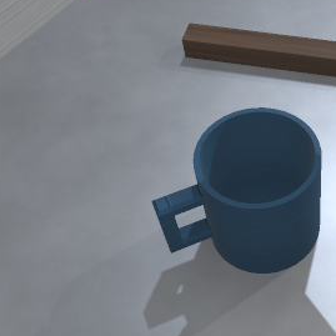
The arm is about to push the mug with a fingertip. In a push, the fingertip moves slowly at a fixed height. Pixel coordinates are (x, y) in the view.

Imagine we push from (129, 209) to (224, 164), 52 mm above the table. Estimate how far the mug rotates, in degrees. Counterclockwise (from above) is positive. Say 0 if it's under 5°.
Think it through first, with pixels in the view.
In the view, it goes mostly right.
The center of mass is at (253, 201). Projected to the push's height, it's at (251, 183).
The push's line passes above the center of mass.
Pushing right, above the center of mass, turns it clockwise.
Answer: -18
